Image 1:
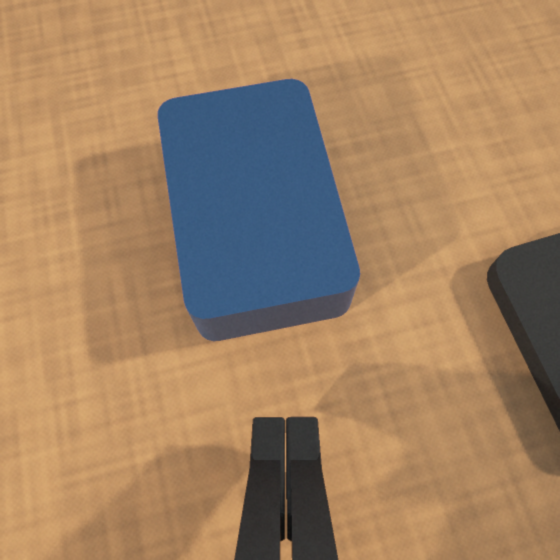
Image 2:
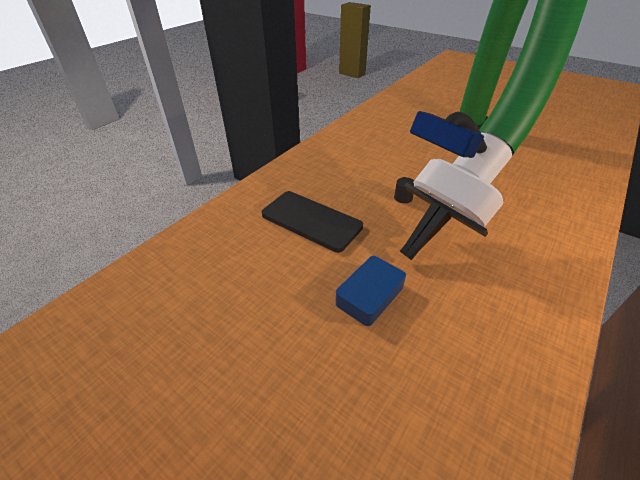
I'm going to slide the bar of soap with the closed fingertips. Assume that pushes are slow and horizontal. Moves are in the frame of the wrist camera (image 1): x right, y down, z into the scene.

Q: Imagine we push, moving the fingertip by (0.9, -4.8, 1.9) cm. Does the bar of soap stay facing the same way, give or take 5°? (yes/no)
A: no

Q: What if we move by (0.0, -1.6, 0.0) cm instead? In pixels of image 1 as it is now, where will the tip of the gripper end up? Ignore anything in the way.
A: (285, 371)

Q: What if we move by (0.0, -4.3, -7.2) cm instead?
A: (290, 255)
